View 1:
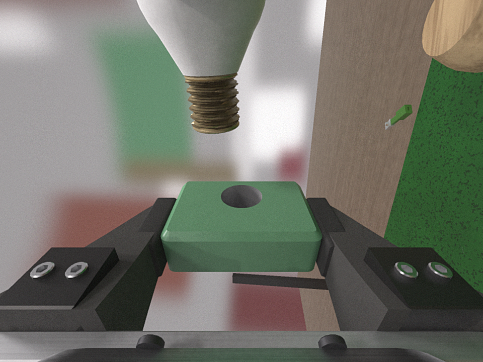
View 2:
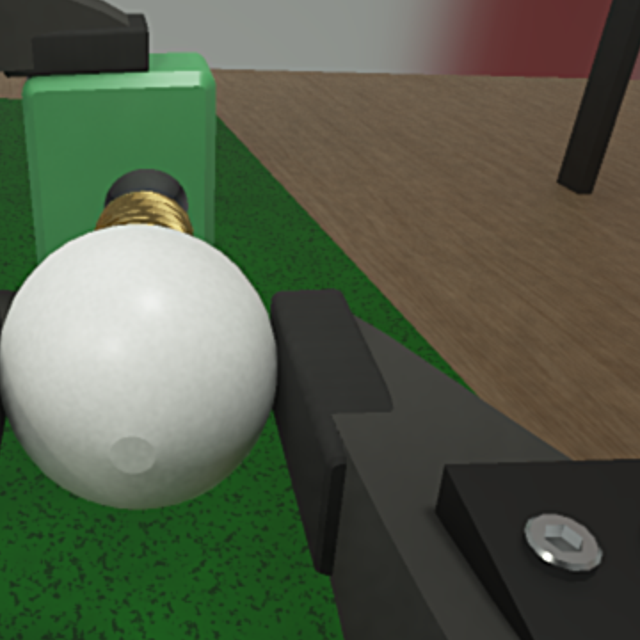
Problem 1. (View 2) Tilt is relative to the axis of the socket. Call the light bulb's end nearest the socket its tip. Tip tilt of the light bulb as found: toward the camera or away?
As found, the tip is tilted 2° away from the camera.
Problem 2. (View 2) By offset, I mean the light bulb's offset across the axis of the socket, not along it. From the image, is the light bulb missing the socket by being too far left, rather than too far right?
Yes
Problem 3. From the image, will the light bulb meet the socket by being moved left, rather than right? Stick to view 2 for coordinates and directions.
No
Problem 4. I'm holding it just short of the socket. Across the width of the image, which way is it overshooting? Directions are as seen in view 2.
To the left.
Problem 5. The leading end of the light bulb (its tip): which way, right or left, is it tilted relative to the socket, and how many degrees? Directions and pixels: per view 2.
Right, 3°
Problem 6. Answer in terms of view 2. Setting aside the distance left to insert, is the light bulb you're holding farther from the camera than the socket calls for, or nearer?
Nearer
